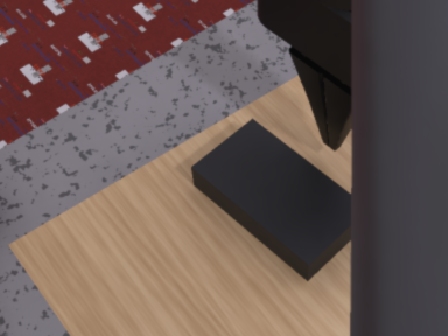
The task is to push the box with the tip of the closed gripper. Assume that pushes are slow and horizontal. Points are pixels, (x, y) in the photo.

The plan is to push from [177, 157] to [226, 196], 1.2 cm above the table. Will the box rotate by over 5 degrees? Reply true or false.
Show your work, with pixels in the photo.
In the photo, it goes mostly right.
The center of mass is at [278, 196].
The push's line passes below the center of mass.
Pushing right, below the center of mass, turns it counterclockwise.
Answer: true
